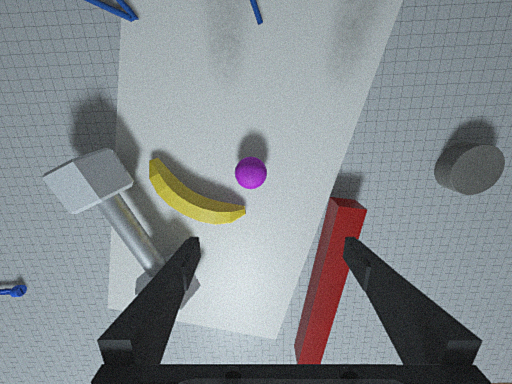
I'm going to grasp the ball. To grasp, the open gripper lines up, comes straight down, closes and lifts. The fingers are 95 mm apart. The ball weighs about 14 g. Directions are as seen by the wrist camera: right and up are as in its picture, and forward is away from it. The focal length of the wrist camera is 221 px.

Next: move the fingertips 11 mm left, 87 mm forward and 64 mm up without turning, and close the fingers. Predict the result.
It's held firmly, and lifts cleanly.
